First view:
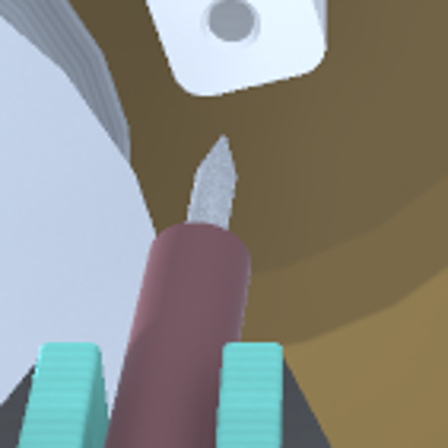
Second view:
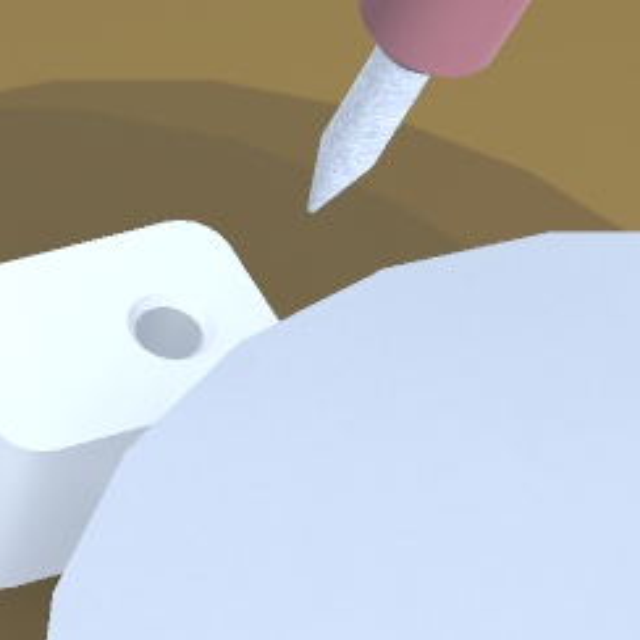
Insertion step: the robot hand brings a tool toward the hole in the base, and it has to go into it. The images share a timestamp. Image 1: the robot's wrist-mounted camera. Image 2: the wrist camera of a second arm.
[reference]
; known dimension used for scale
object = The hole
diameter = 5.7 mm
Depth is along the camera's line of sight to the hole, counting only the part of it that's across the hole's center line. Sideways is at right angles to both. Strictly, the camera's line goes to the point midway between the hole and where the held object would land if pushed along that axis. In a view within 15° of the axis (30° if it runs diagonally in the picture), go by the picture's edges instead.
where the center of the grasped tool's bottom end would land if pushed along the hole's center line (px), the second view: (266, 325)
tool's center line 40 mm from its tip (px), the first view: (173, 398)
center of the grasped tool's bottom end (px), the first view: (223, 138)
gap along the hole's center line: 13 mm
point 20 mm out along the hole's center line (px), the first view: (219, 106)
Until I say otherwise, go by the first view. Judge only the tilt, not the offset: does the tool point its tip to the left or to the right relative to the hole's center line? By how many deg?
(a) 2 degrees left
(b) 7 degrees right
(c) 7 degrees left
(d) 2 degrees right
d
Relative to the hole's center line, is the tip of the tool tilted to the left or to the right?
right
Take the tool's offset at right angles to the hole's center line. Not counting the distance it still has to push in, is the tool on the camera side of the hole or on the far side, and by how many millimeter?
On the far side, 8 mm.
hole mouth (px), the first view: (230, 24)
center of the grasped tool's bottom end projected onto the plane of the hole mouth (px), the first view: (230, 82)
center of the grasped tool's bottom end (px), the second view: (311, 208)
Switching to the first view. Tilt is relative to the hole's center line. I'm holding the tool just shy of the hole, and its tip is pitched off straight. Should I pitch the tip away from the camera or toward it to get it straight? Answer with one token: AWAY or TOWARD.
AWAY
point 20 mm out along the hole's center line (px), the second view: (233, 147)
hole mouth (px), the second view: (171, 325)
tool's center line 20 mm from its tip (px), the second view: (423, 27)
